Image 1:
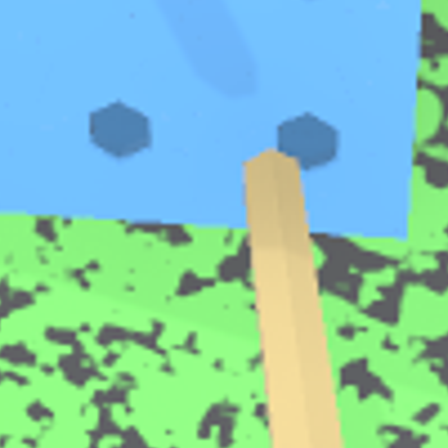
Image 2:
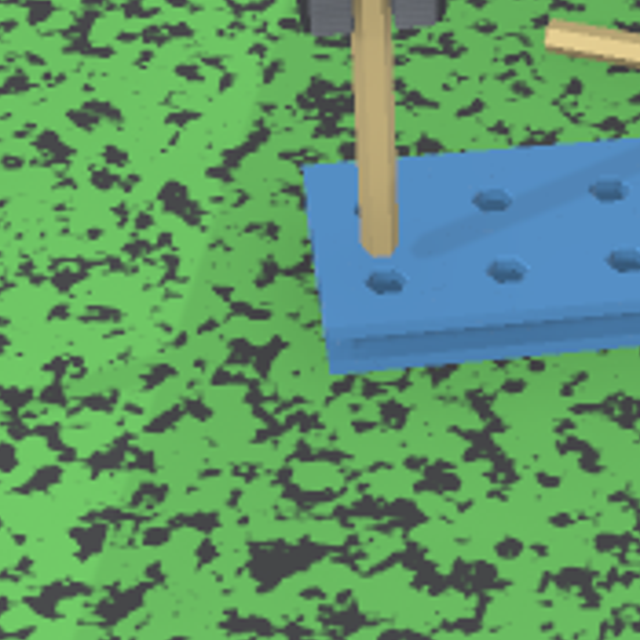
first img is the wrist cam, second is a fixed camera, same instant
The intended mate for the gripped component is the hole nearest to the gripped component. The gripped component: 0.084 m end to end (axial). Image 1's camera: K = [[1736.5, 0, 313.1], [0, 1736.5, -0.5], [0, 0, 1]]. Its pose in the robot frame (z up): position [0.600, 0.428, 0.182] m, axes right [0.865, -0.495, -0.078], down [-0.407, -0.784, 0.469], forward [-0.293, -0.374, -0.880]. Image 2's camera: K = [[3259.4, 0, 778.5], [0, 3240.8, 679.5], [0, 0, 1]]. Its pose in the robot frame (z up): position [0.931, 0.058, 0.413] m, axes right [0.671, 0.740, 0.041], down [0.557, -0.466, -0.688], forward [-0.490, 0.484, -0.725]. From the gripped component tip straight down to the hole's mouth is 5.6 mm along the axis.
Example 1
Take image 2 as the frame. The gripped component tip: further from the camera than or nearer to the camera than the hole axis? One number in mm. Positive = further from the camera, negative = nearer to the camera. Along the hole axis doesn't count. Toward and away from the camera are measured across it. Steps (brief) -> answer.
Image 2: tip at (380, 245), hole at (386, 280)
Image 1: tip at (270, 172), hole at (306, 144)
Let g be the gap along the axis, d the offset away from image 2's camera, and s the offset to the right in image 2
s ≈ -0.8 mm
In image 2 it looks 6.6 mm out along the axis: 0.77 g + 0.64 d = 6.6
In image 1 it looks -3.5 mm across the axis (right is positive): -1.0 d - 0.03 s = -3.5
Solving: g = 5.6 mm, d = 3.5 mm
=> 3.5

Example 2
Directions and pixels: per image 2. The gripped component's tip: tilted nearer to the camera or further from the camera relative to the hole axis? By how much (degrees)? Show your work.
If it were straight, the gripped component would be seen about 51° from end-on
It's seen about 41° from end-on
Its back end leans 51 - 41 = 10° nearer to the camera, so its tip points further from the camera
=> 10° further

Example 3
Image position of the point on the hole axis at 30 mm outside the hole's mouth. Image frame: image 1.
(281, 304)

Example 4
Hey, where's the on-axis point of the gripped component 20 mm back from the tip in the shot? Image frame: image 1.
(284, 280)

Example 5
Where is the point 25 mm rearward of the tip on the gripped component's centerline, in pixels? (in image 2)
(376, 155)

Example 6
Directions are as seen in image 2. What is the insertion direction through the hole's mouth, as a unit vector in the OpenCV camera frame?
[-0.04, 0.69, 0.72]

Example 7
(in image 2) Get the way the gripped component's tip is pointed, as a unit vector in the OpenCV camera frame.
[-0.07, 0.55, 0.83]

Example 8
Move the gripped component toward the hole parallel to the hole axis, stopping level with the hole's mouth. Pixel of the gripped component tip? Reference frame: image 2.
(381, 268)

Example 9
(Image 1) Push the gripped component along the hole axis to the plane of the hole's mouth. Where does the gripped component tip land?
(275, 145)
